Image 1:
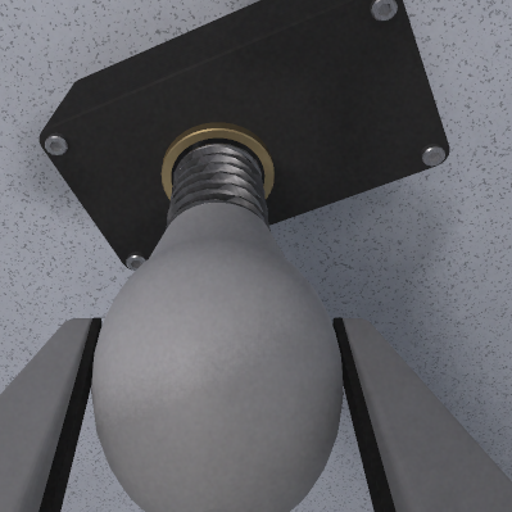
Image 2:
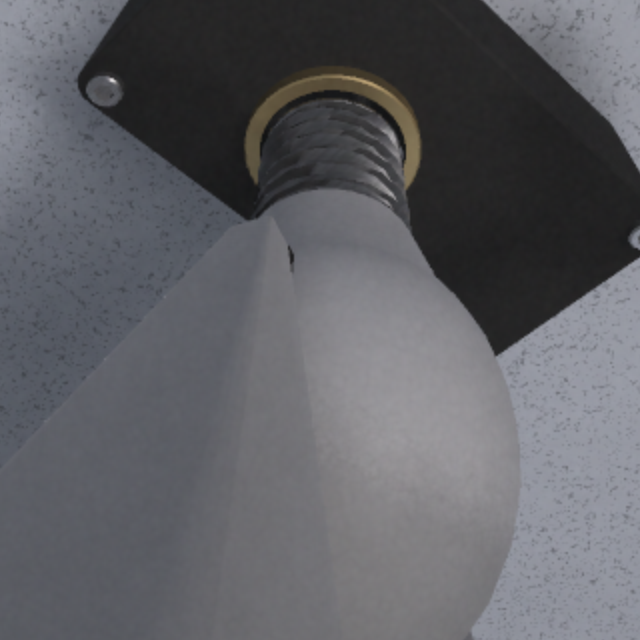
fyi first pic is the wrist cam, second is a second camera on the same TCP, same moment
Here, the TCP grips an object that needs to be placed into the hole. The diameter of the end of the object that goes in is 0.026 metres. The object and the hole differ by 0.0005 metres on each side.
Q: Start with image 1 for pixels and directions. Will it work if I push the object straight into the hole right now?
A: Yes. It's lined up and straight, so guide it straight in.
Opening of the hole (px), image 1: x=217, y=178
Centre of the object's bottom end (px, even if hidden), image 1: x=217, y=178
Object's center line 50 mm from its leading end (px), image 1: x=217, y=343
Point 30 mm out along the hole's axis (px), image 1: x=218, y=259
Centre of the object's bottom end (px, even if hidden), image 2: x=332, y=154
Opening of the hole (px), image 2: x=332, y=153
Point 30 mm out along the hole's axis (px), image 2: x=329, y=279
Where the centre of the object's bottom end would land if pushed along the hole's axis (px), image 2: x=332, y=153
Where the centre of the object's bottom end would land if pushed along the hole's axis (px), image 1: x=217, y=178
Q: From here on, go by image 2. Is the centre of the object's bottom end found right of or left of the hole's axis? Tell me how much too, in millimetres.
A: Left, 0.1 mm
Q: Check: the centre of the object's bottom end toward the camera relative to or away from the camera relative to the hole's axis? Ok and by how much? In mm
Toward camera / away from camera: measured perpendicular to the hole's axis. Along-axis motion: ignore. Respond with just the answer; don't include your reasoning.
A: 0.0 mm
